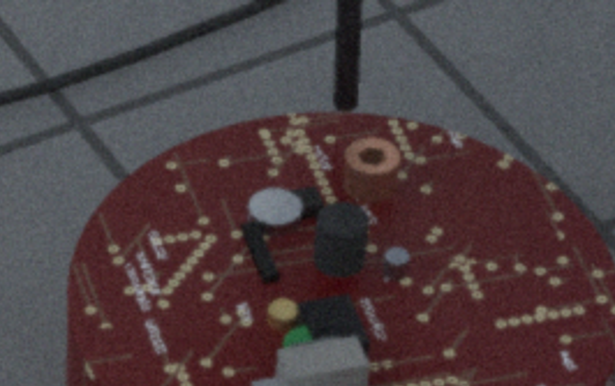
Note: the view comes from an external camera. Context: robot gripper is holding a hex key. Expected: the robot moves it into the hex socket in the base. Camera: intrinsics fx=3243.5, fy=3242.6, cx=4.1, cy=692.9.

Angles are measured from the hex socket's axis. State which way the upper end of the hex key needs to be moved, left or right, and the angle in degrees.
Right, 2 degrees
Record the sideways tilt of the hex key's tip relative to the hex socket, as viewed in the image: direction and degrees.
Right, 2°
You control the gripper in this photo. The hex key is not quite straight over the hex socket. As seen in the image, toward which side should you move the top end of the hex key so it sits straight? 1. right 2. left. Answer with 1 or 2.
1
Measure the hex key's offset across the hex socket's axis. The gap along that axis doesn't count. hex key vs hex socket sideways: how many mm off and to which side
4.3 mm, left
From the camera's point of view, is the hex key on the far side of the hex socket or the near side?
The far side
